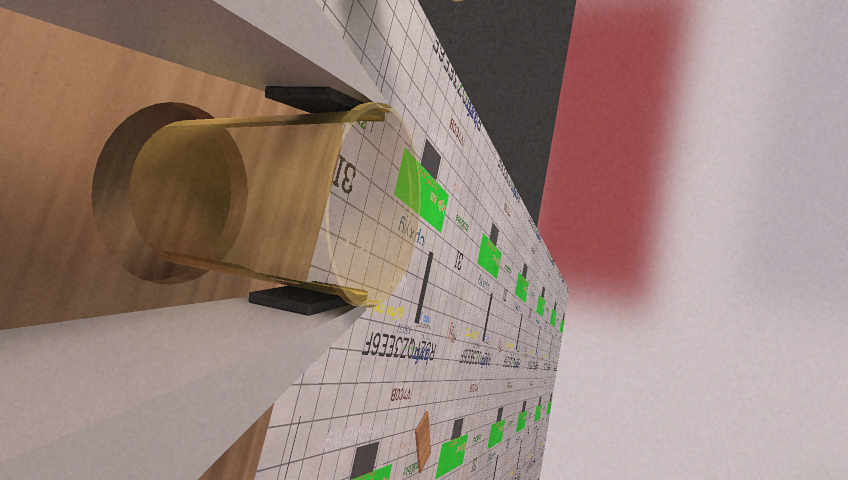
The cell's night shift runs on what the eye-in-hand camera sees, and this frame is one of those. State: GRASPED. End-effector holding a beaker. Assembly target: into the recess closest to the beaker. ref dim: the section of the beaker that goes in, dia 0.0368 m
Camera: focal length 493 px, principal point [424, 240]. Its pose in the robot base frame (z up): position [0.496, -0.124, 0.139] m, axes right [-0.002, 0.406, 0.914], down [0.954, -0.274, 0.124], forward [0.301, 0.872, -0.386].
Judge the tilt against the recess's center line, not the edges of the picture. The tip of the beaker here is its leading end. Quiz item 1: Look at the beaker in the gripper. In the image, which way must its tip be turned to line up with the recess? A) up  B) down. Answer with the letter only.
A
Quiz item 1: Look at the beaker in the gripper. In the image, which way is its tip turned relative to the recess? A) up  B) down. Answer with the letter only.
B
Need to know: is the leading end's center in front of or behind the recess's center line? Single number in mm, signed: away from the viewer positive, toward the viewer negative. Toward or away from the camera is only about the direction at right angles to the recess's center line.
-1.9
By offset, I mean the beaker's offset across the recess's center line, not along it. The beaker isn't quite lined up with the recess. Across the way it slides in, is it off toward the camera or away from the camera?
toward
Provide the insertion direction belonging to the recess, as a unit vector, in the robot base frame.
[0.00, 0.00, -1.00]
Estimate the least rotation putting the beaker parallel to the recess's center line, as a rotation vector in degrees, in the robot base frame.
[2, 2, 0]
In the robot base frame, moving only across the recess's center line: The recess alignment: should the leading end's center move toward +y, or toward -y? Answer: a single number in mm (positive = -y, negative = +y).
-1.6
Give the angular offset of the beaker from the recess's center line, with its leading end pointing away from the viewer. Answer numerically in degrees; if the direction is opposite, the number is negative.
-1
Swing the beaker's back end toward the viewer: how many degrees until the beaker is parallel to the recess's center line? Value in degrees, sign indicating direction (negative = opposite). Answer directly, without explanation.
1
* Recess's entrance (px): [182, 195]
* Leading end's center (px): [195, 193]
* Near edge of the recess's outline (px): [92, 184]
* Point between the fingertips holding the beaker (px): [348, 204]
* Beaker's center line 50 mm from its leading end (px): [367, 206]
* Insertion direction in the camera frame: [-0.91, -0.12, 0.39]
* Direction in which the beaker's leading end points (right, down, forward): [-0.93, -0.09, 0.37]
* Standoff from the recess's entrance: 6.6 mm
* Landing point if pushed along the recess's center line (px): [176, 191]
